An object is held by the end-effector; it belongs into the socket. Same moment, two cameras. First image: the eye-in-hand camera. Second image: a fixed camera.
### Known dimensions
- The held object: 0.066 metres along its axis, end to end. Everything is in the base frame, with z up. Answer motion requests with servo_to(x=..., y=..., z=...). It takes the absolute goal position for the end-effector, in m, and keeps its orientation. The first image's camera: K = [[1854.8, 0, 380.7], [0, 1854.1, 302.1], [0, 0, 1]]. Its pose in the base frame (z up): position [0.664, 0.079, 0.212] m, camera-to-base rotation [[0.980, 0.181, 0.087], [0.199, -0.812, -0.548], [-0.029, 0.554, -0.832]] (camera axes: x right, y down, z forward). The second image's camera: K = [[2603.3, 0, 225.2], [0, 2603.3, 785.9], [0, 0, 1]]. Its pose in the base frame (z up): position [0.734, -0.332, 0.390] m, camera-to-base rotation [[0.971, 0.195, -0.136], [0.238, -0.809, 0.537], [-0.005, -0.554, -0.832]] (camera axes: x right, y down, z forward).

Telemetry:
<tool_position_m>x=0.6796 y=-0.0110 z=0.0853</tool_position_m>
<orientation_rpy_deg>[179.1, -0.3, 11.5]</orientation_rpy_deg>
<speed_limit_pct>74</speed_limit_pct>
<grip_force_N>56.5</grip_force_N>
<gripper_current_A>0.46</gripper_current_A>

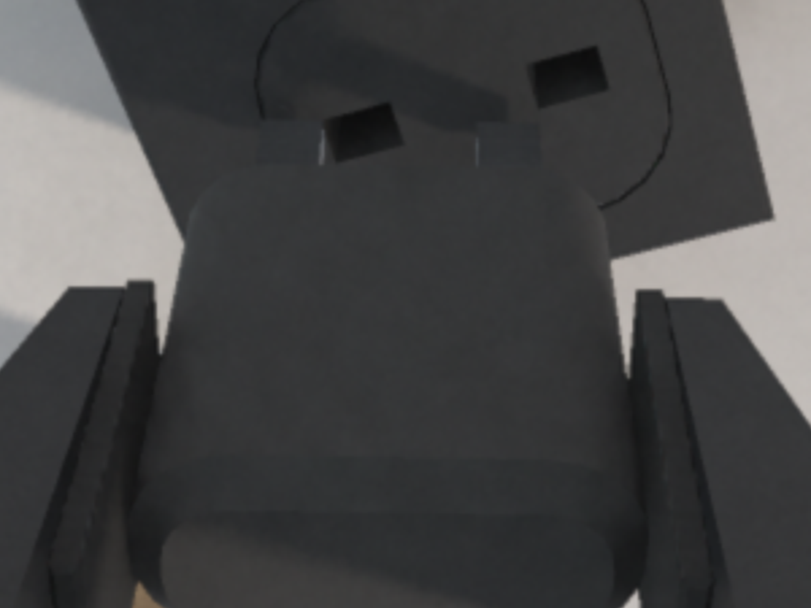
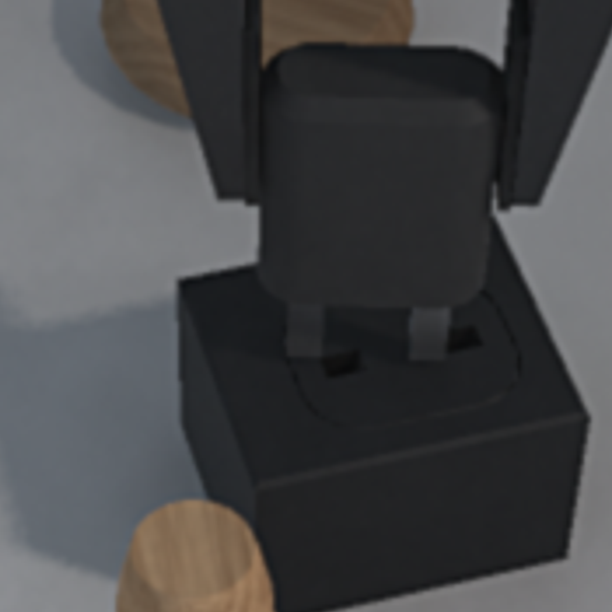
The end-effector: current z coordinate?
0.0853 m
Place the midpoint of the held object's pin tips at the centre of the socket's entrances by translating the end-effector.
servo_to(x=0.6855, y=-0.0073, z=0.0830)
